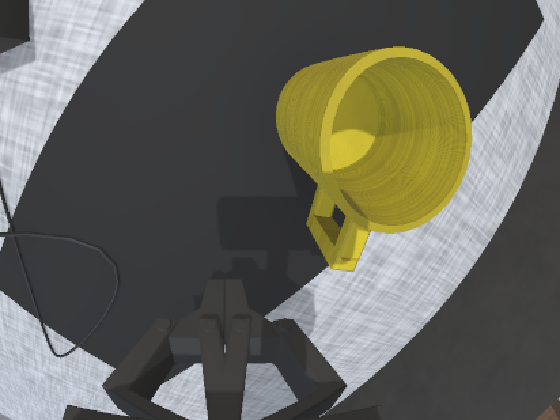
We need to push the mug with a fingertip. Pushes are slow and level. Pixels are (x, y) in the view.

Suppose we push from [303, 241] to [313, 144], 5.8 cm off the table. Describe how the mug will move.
It slides, and turns clockwise by about 20° (seen from above).
